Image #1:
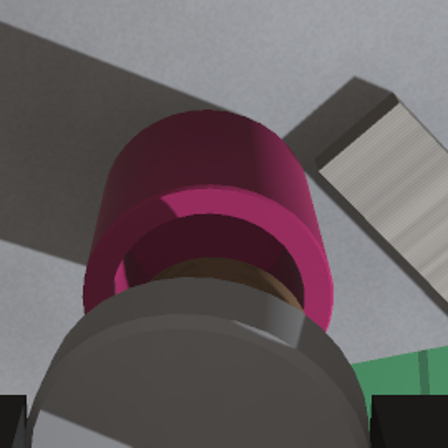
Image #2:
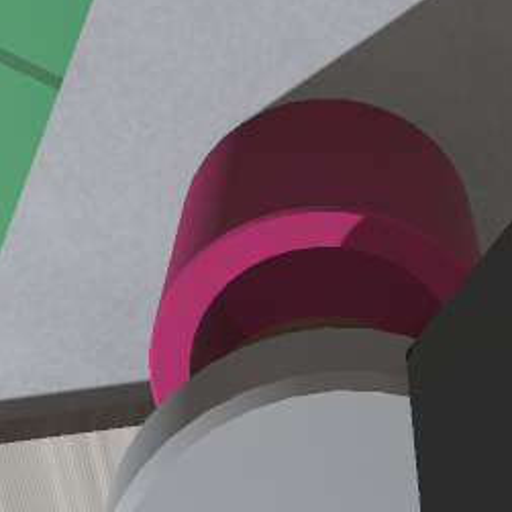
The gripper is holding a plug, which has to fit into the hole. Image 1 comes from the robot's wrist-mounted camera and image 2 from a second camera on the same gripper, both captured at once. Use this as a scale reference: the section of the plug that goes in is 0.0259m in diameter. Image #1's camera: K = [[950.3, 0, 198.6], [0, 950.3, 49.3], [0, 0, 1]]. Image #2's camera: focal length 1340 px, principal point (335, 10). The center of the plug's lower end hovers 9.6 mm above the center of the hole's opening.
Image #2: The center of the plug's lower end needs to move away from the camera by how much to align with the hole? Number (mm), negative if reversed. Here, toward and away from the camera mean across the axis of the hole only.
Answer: -1.1
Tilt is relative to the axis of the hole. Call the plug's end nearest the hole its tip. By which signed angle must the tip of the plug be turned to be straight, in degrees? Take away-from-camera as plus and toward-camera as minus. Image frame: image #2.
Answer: -6°
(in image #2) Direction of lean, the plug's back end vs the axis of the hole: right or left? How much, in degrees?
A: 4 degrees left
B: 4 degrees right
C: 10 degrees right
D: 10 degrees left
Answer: B
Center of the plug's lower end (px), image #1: (218, 340)
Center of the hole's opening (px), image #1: (208, 301)
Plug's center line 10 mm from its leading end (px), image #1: (209, 389)
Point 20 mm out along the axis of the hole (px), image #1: (209, 393)
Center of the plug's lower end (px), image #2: (319, 438)
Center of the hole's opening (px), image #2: (325, 369)
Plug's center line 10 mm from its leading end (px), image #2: (327, 499)
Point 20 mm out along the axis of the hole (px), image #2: (324, 501)
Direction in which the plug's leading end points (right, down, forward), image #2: [-0.08, -0.19, 0.98]
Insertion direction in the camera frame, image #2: [0.00, -0.29, 0.96]
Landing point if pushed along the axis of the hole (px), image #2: (320, 379)
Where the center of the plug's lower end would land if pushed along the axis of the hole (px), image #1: (216, 300)
